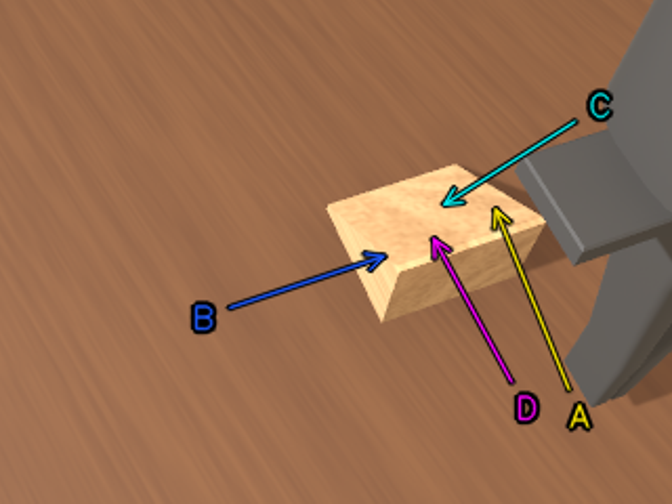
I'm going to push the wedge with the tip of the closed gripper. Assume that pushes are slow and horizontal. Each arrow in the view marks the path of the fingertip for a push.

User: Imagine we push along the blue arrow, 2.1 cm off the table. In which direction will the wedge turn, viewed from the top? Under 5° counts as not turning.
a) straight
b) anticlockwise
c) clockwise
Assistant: a
